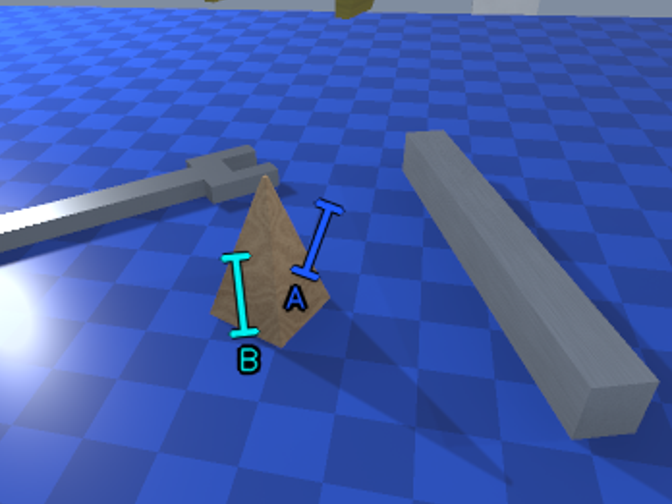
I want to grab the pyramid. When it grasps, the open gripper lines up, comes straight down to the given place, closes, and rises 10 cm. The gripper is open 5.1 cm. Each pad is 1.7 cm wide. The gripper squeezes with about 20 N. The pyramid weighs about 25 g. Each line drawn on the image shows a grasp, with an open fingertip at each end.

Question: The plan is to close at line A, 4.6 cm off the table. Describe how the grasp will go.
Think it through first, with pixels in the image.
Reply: Open fingertips: (305, 273) and (329, 206)
Way in: clear.
Between the pads: nothing. They close 0.6 cm to the side of it.
Answer: The fingers miss it, and close on air.
